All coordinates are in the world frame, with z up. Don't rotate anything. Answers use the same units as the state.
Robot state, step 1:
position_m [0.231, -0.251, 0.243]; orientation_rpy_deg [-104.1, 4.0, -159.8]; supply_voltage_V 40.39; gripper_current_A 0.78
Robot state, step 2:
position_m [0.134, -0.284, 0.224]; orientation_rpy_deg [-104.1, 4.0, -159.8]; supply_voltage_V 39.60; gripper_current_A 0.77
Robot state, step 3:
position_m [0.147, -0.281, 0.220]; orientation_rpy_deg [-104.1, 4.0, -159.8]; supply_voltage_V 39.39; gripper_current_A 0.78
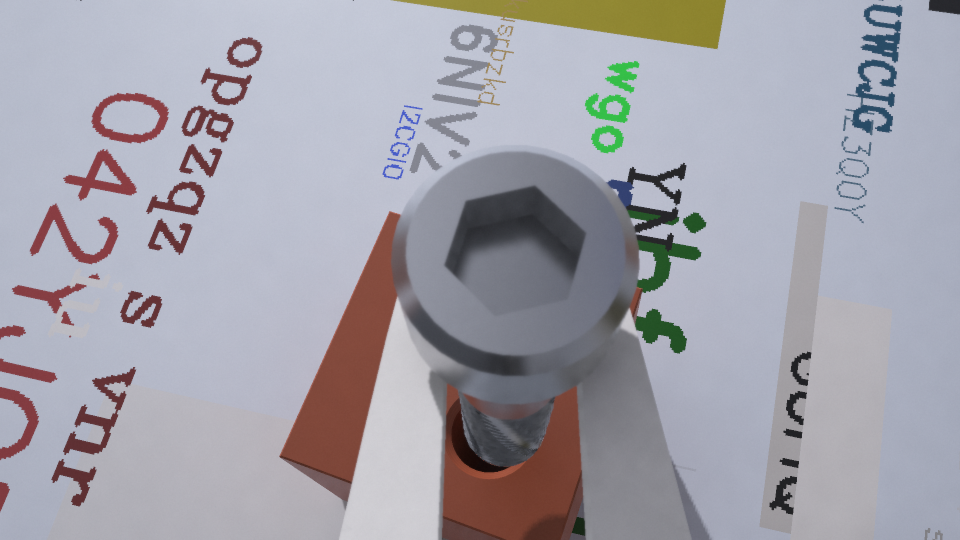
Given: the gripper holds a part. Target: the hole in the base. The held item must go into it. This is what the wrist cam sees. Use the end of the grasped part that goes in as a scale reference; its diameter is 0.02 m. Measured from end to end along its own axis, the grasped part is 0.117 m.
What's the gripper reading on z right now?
0.220
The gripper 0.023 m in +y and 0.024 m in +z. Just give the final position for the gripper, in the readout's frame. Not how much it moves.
[0.147, -0.258, 0.244]
